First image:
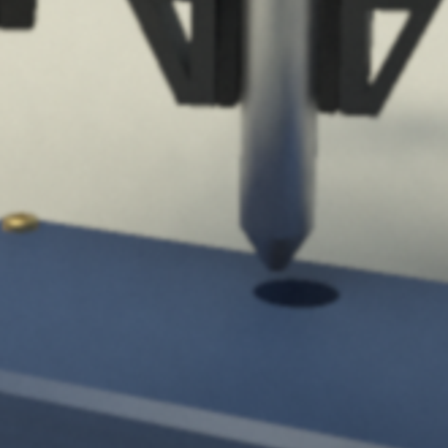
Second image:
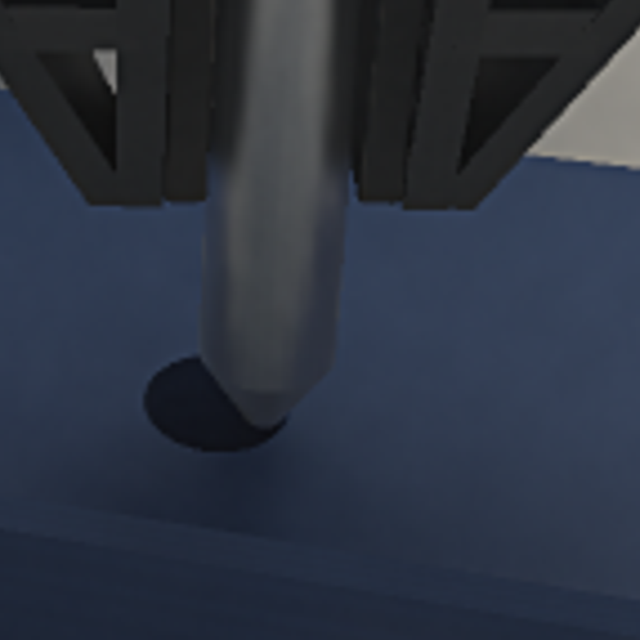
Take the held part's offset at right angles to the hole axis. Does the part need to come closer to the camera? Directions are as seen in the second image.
No.

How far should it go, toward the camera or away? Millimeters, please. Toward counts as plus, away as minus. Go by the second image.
-3 mm

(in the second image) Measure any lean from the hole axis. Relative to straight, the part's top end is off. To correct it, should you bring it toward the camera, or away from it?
toward

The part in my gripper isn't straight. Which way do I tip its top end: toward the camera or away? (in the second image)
Toward the camera.

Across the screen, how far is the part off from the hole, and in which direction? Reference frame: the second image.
3 mm to the right
